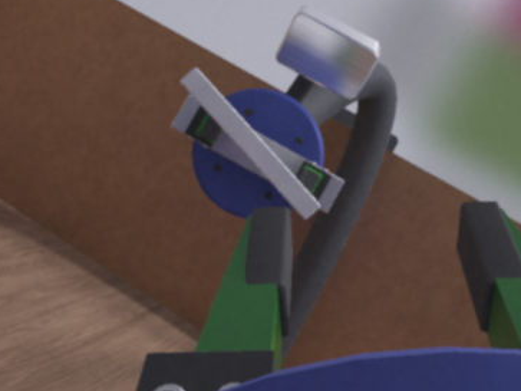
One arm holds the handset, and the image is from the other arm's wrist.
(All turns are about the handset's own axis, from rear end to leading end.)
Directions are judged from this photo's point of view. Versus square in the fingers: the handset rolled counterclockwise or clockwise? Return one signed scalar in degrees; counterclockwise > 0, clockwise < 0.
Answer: -18.7
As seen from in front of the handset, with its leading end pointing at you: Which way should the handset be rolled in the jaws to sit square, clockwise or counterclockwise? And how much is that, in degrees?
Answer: 18.7° counterclockwise
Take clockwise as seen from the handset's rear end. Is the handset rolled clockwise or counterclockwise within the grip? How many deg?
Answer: 18.7° counterclockwise
